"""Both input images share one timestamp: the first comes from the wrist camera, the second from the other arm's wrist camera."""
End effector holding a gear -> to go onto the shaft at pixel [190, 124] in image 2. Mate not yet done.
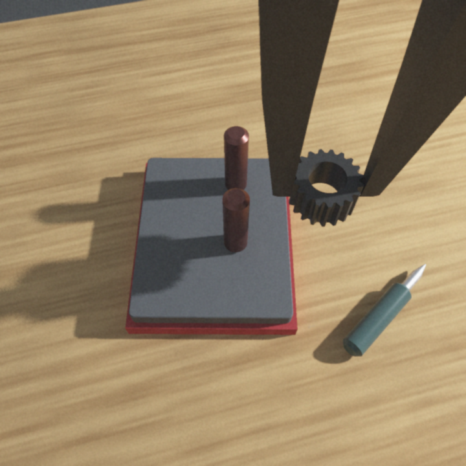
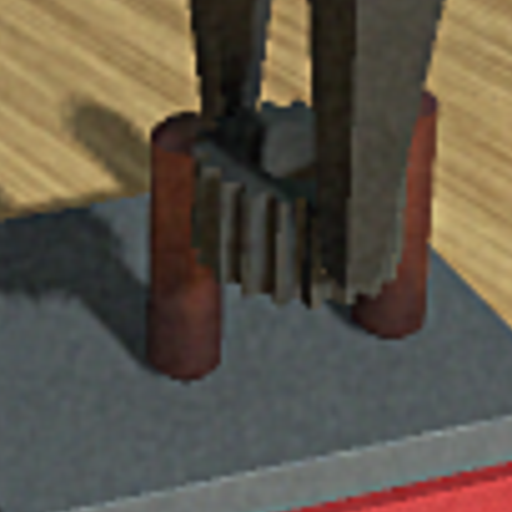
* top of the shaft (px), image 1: x=236, y=196
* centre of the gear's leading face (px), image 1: x=321, y=197
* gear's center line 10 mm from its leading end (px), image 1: x=325, y=184
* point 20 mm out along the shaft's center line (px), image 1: x=236, y=167
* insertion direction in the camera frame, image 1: [0.00, 0.50, 0.87]
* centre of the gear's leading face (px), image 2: x=295, y=248
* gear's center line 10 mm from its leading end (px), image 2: x=298, y=183
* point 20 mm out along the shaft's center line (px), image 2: x=194, y=3
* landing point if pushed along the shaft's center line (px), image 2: x=295, y=249
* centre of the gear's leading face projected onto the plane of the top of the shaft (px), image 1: x=321, y=198
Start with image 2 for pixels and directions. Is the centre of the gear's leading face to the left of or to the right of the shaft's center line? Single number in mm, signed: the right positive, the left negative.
16
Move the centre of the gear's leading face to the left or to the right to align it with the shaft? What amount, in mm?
16 mm left
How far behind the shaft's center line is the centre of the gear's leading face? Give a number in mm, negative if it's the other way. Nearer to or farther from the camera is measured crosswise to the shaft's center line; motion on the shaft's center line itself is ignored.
-33
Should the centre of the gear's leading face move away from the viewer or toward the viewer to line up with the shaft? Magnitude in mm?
33 mm away
